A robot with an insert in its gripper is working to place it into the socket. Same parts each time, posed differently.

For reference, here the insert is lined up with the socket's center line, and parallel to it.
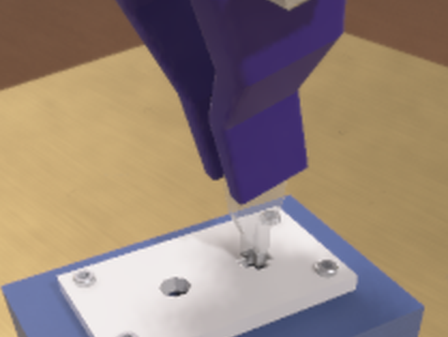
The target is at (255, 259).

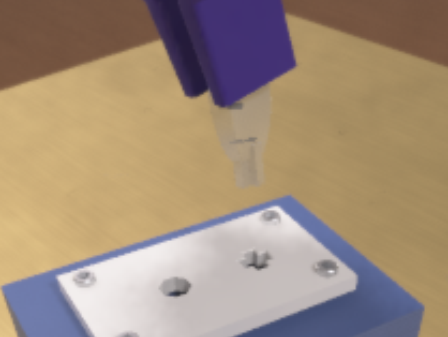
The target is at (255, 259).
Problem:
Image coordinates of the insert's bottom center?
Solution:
(250, 183)

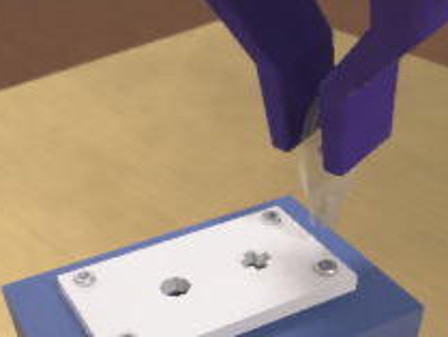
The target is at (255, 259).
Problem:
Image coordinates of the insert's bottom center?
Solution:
(323, 223)

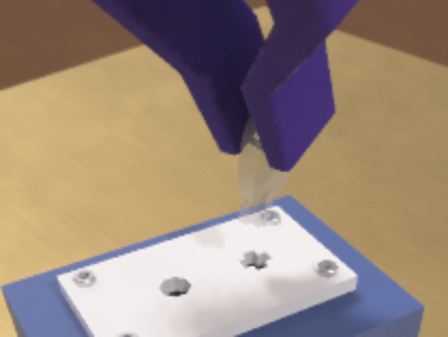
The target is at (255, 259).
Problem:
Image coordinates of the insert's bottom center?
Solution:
(252, 219)

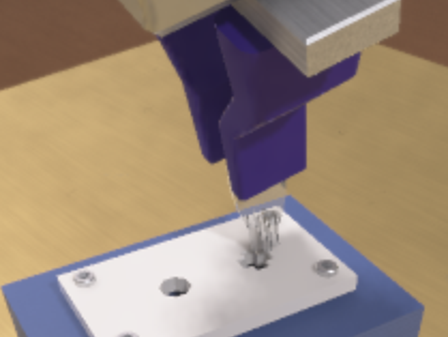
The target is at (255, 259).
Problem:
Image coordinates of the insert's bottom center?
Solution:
(265, 247)

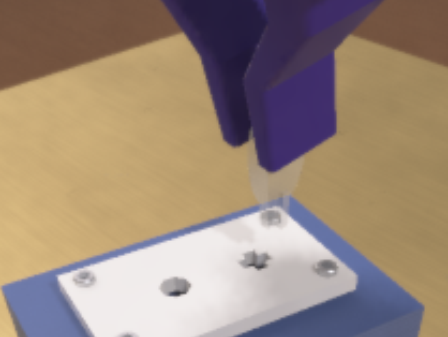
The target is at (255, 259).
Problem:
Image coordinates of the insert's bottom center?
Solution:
(273, 222)

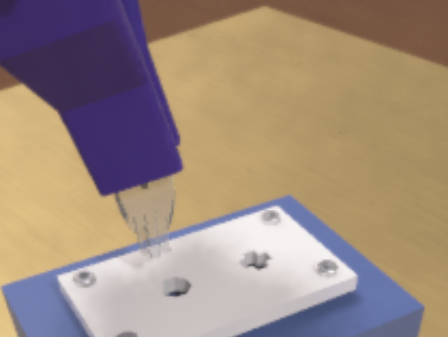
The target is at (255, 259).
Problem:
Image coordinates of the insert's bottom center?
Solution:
(155, 250)

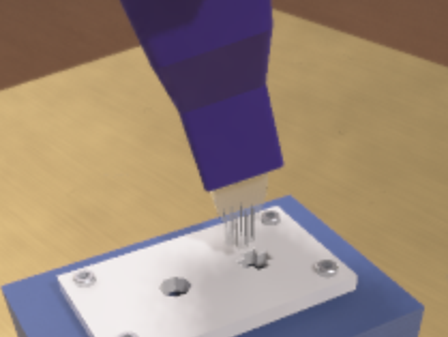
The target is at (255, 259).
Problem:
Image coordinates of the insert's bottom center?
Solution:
(239, 241)
